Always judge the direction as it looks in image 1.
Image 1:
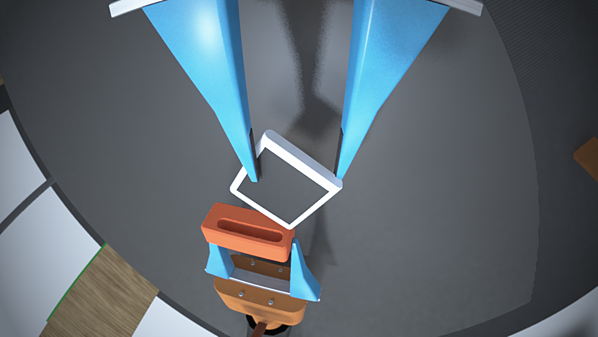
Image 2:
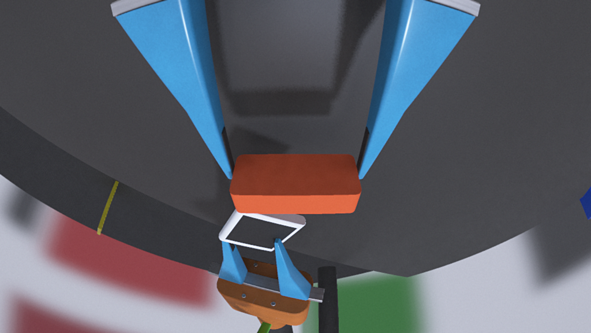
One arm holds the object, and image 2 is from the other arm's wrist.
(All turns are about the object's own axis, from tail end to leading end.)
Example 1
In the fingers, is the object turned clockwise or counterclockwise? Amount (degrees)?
19° clockwise
